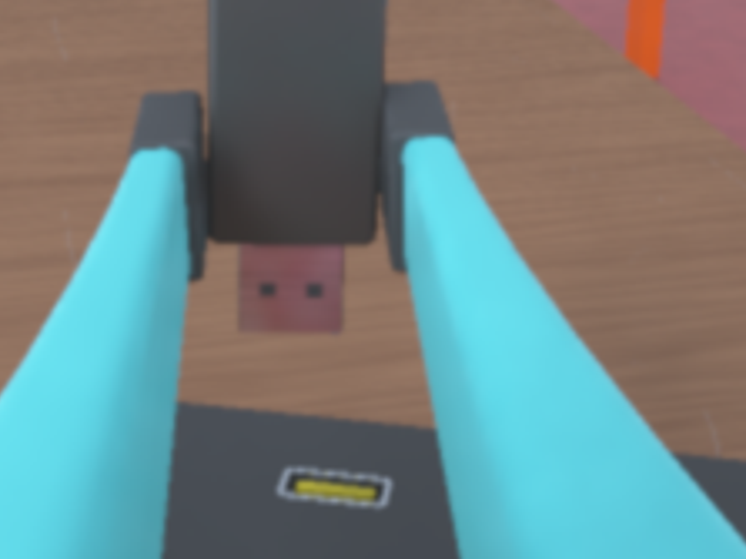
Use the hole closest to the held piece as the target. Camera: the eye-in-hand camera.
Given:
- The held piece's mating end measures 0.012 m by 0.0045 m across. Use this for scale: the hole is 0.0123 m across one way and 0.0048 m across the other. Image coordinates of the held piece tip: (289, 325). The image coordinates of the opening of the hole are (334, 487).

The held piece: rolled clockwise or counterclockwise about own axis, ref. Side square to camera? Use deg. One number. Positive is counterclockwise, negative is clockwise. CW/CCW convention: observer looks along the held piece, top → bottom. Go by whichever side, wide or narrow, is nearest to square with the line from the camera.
1
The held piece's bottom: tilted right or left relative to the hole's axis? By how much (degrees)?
left, 2°
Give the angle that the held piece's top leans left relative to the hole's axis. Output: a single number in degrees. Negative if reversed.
-2
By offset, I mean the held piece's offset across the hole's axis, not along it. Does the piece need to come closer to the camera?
No.
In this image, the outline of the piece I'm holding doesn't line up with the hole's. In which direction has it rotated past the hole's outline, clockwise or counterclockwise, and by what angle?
Counterclockwise, 13°.
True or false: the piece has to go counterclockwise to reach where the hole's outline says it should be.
False.
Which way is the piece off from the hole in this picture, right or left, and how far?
Left, 5.1 mm
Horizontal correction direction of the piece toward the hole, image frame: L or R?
R
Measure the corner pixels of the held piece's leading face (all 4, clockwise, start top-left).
(238, 315), (340, 316), (342, 335), (237, 334)
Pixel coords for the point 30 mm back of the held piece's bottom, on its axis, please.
(295, 79)
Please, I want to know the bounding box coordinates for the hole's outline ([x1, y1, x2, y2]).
[281, 470, 387, 504]
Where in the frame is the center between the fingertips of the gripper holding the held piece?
(292, 151)
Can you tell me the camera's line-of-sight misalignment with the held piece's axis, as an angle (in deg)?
62°
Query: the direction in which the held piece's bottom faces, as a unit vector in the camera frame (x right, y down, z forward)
[-0.03, 0.94, 0.33]
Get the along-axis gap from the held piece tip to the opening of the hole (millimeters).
23.0 mm
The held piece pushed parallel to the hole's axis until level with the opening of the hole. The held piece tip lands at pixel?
(292, 493)
